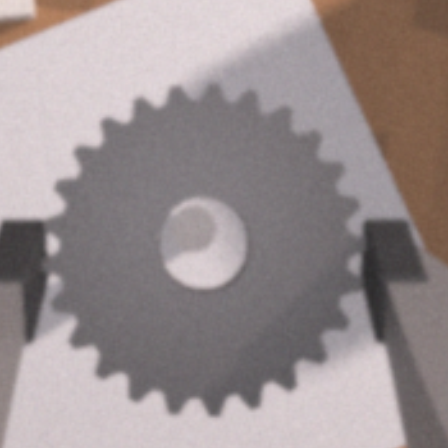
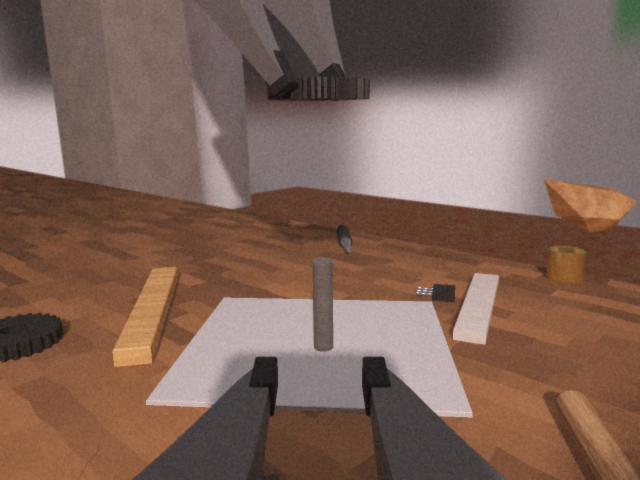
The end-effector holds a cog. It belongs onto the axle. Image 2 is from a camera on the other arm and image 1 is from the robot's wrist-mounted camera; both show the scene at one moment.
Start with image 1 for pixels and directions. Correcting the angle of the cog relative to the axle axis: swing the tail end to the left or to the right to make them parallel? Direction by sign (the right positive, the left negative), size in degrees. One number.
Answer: 0
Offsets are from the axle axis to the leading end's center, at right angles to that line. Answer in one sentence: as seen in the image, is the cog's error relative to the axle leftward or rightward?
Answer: Its error is rightward.
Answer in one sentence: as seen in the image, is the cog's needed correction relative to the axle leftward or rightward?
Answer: Its needed correction is leftward.
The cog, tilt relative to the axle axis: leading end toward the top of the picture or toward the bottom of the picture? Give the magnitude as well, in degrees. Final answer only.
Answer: 0 degrees
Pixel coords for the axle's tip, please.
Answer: (193, 228)
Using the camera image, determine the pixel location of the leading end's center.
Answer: (203, 242)
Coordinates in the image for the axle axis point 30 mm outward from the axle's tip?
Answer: (194, 232)
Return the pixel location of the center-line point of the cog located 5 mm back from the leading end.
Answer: (203, 243)
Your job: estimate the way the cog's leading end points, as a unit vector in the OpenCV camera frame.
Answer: [-0.02, 0.22, 0.98]
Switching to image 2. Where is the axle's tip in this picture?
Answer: (322, 260)
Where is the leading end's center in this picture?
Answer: (318, 99)
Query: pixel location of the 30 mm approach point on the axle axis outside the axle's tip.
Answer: (321, 199)
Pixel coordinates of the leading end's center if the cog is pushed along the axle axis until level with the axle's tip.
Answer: (320, 261)
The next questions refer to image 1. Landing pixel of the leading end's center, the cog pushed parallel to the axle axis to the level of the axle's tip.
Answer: (198, 231)
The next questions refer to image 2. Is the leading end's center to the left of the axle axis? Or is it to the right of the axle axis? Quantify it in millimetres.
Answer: 1.0 mm left
